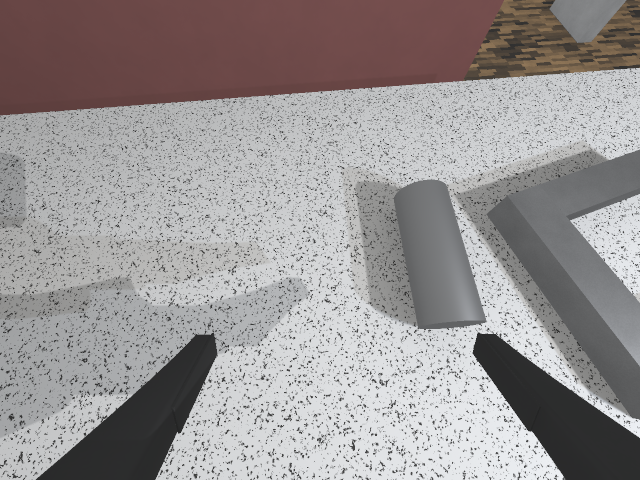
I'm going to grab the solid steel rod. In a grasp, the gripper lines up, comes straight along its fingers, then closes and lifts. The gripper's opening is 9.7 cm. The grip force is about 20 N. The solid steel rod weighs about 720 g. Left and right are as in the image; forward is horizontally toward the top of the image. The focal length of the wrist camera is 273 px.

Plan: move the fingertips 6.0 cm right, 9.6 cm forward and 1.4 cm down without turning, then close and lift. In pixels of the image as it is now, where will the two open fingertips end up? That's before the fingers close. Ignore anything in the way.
(358, 164) and (528, 164)

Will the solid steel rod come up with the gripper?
No

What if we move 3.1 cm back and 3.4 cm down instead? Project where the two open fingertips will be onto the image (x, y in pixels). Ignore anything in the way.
(231, 423) and (450, 422)

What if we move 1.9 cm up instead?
(194, 339) and (507, 338)
